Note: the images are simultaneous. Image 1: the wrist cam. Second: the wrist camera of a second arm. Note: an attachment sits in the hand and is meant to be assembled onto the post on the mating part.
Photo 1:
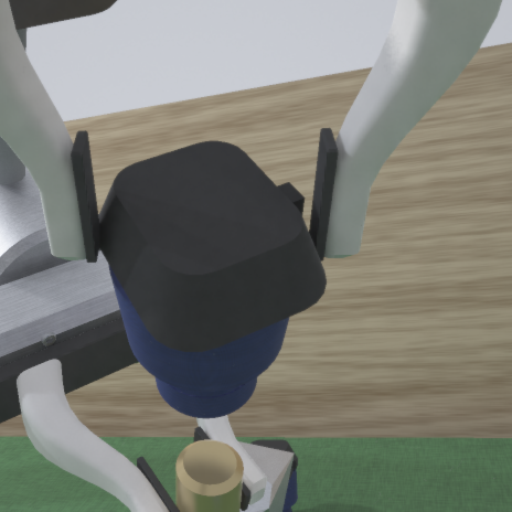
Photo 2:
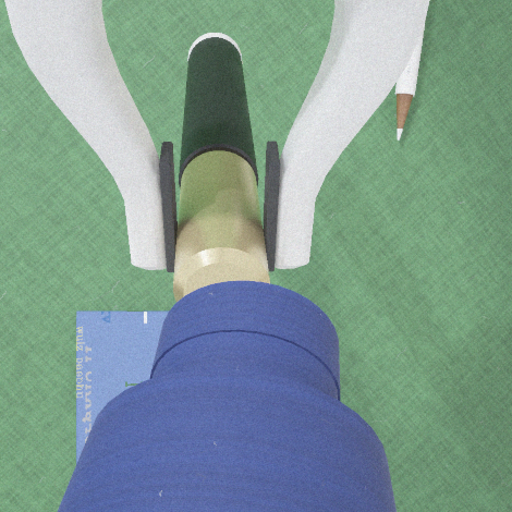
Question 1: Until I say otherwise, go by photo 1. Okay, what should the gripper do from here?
Tilt the attachment's rear end 11 degrees away from the camera, pivoting on its leading end. Move the attachment 1.9 mm right and 8.9 mm towards the camera. Then push it straight on.
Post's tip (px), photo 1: (209, 461)
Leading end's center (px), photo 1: (206, 374)
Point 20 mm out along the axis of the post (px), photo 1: (212, 411)
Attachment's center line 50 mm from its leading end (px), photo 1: (205, 238)
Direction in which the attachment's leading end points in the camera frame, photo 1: [0.02, 0.71, 0.70]
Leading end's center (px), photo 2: (249, 344)
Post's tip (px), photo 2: (222, 294)
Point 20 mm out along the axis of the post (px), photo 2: (224, 366)
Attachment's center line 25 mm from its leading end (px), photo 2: (232, 495)
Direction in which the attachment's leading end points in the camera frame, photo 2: [0.10, -0.64, 0.76]
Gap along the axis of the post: 24.3 mm
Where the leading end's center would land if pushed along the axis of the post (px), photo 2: (242, 257)
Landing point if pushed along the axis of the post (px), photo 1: (204, 435)
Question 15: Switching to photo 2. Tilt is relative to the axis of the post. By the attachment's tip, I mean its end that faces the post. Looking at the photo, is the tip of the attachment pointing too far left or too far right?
It's pointing too far right.
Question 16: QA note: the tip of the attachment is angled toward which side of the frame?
Right
